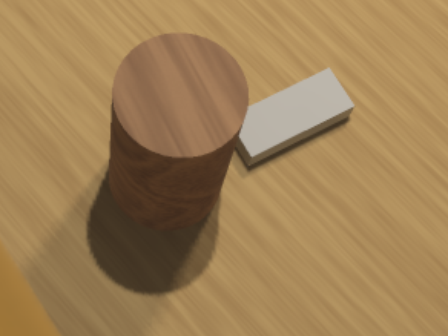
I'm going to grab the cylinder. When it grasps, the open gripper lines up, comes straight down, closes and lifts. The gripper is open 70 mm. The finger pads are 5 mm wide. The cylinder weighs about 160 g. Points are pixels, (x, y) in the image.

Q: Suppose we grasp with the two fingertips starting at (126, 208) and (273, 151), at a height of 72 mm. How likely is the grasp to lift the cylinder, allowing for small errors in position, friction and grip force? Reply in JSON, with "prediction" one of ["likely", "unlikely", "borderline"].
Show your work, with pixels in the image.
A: Way in: clear.
The fingers overlap it by 32 mm from their tips.
They meet a corner or a slope.
That's too steep for friction to hold.
Answer: {"prediction": "unlikely"}
